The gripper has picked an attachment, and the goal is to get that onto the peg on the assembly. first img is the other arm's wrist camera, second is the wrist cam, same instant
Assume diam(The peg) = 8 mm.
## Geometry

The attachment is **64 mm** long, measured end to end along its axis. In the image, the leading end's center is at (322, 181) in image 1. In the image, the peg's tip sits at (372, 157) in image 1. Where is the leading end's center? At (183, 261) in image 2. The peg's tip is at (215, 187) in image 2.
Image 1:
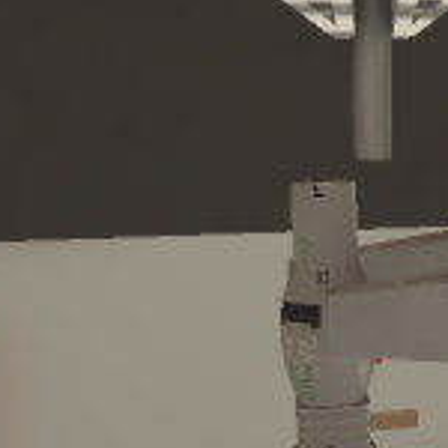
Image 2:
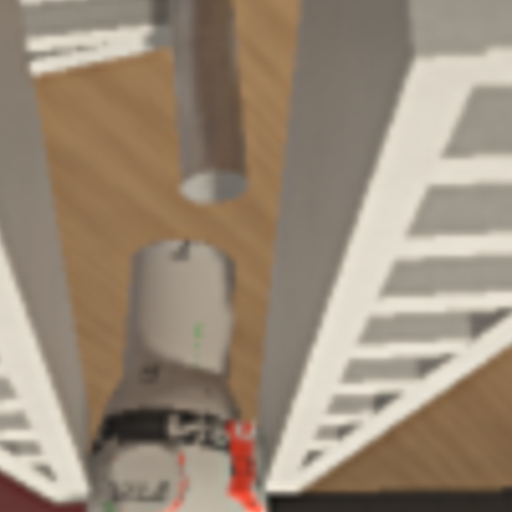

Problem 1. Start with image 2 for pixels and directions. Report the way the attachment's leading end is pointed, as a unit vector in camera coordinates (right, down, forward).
[0.07, -0.95, 0.30]
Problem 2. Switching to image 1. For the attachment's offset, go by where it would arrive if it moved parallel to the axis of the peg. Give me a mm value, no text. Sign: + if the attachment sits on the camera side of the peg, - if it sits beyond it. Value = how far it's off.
7.6
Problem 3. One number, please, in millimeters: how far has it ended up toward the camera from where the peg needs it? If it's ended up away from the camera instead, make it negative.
+7.6 mm
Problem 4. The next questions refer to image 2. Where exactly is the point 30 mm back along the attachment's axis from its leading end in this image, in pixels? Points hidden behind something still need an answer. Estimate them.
(167, 491)
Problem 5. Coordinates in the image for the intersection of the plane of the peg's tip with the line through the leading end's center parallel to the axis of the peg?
(181, 233)
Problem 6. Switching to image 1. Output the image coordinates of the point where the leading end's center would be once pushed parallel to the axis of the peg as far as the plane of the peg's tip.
(322, 162)
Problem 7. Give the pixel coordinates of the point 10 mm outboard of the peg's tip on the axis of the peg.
(372, 204)
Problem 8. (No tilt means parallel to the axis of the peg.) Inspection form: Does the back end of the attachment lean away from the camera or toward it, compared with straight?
The back end leans 7° toward the camera.
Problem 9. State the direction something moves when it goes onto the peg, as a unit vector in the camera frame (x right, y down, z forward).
[0.00, -1.00, -0.01]
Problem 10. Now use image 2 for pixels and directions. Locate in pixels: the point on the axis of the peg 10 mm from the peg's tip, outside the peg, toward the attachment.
(221, 265)
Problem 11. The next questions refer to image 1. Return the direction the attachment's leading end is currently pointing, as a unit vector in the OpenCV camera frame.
[-0.05, -0.99, 0.10]
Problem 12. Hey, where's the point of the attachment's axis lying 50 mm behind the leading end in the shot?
(333, 438)
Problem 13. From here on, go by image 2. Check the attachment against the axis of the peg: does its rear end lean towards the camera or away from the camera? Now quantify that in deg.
towards, 1°
